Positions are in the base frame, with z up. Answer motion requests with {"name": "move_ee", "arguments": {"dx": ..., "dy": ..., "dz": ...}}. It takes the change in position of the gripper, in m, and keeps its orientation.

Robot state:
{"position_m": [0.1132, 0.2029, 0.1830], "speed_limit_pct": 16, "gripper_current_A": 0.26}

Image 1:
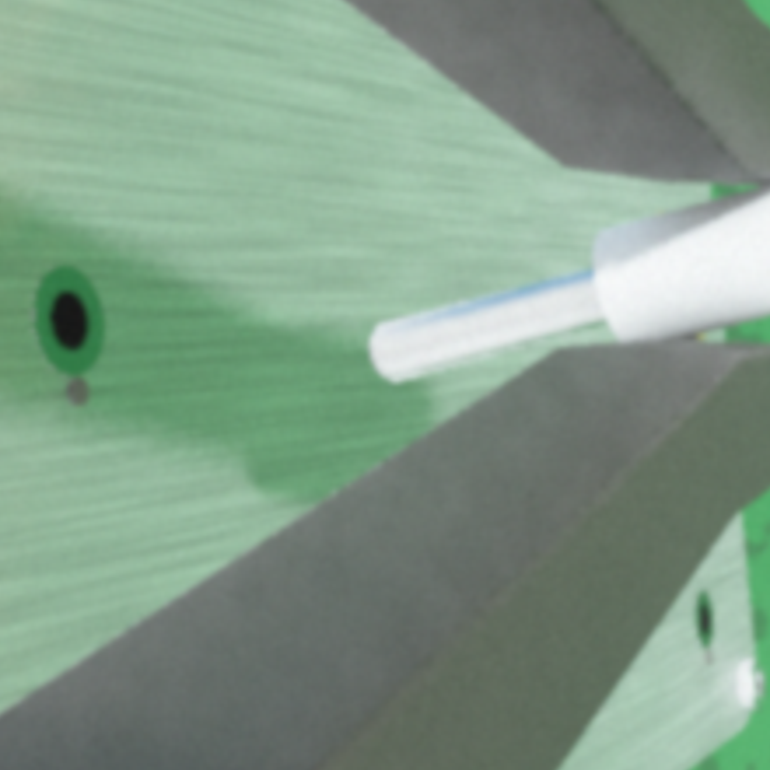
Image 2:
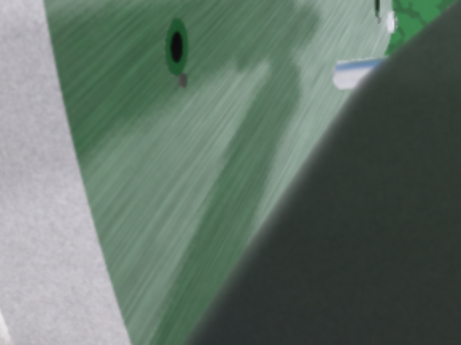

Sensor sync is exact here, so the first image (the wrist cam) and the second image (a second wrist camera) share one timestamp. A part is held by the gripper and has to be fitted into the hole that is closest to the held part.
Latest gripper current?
0.26 A

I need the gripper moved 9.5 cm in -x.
{"name": "move_ee", "arguments": {"dx": -0.0950, "dy": 0.0000, "dz": 0.0000}}
